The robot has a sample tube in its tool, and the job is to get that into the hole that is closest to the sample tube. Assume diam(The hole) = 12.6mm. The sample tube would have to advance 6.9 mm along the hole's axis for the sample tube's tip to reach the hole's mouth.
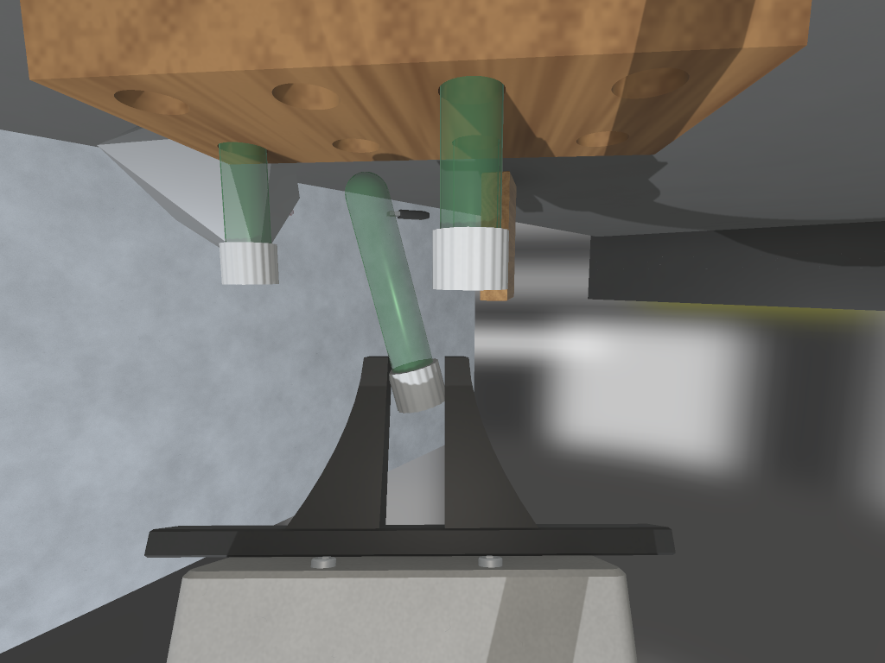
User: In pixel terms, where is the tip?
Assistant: (361, 173)

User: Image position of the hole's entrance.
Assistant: (356, 146)

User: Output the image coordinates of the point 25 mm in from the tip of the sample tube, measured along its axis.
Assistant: (385, 264)

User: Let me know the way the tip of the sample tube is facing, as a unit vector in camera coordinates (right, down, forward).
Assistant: [-0.24, -0.96, -0.12]

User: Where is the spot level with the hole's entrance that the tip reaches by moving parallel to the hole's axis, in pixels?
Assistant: (360, 146)

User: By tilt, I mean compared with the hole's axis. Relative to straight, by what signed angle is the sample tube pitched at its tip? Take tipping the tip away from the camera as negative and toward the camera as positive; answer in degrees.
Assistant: -3.1°

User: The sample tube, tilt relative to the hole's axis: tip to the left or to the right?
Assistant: Left

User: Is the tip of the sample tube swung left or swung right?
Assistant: It's swung left.
